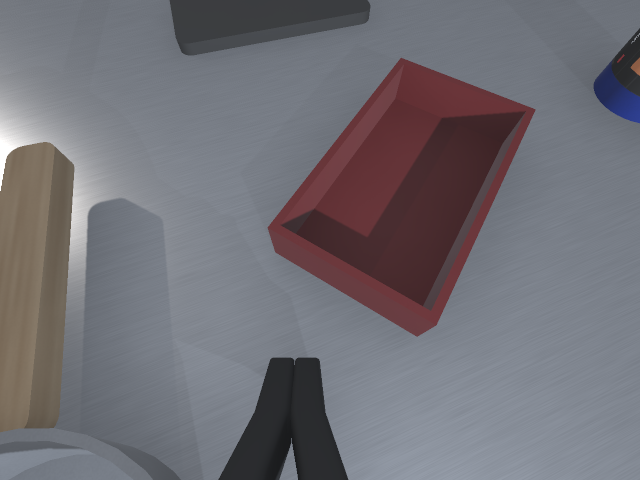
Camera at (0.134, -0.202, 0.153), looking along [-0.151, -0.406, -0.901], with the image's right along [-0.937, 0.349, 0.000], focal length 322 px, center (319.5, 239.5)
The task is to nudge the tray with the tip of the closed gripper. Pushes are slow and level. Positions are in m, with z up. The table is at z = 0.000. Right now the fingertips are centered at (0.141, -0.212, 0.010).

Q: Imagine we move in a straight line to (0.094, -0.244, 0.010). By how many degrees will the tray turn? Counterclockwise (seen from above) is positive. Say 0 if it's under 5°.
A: 0

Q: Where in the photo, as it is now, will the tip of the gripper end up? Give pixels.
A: (369, 267)
